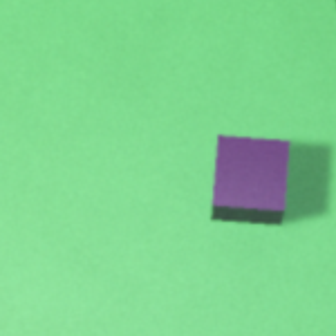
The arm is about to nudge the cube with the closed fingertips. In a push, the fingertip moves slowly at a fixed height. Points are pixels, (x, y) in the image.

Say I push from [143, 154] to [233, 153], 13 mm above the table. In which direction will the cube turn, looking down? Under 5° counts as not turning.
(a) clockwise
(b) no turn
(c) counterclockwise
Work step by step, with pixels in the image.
In the image, it goes mostly right.
The center of mass is at [249, 181].
The push's line passes above the center of mass.
Pushing right, above the center of mass, turns it clockwise.
Answer: a
